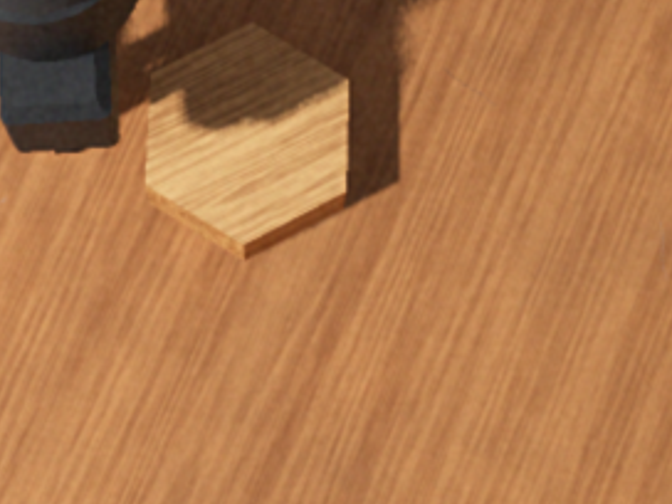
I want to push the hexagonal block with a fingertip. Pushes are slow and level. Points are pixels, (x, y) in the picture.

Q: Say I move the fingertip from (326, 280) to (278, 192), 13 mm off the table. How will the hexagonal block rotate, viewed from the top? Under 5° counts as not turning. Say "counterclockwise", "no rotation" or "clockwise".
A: no rotation
